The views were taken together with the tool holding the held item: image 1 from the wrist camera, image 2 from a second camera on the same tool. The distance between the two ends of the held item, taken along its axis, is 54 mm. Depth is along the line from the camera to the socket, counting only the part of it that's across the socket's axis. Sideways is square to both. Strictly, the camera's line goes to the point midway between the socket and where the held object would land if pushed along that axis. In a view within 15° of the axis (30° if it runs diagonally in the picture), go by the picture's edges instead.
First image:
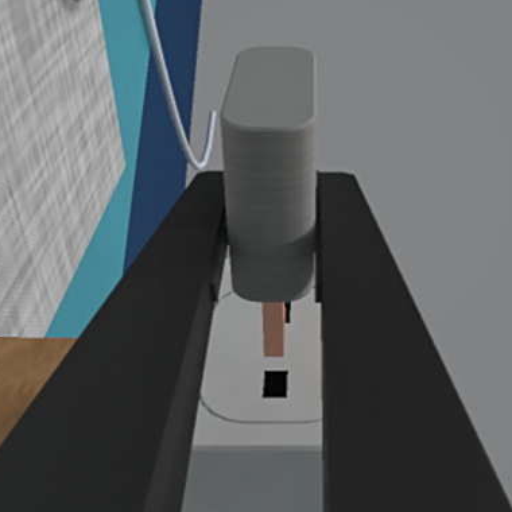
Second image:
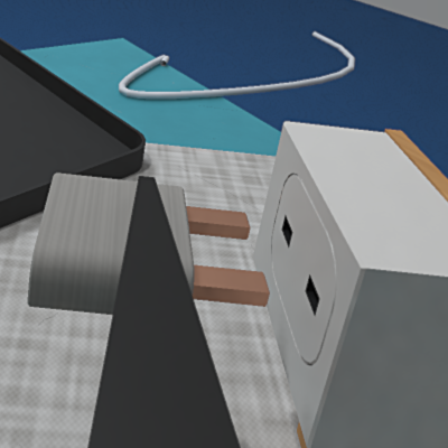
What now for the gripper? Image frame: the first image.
It's lined up and straight, so guide it straight in.
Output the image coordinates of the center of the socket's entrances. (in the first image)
(277, 345)
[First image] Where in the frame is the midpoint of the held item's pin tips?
(277, 309)
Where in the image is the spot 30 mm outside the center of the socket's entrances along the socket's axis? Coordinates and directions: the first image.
(275, 241)
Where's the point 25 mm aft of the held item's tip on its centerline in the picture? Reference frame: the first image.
(275, 216)
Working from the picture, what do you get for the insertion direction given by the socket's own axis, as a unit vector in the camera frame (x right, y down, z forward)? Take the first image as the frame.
[-0.03, 0.85, 0.52]
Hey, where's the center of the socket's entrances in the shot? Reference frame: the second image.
(298, 260)
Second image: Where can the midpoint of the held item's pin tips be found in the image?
(256, 255)
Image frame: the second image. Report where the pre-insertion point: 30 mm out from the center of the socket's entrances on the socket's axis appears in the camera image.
(181, 248)
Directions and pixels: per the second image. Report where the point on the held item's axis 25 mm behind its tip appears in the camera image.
(158, 244)
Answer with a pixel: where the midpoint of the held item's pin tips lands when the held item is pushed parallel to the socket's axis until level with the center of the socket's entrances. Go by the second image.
(298, 259)
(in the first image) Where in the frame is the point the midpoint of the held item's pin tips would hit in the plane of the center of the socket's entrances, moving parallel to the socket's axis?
(277, 345)
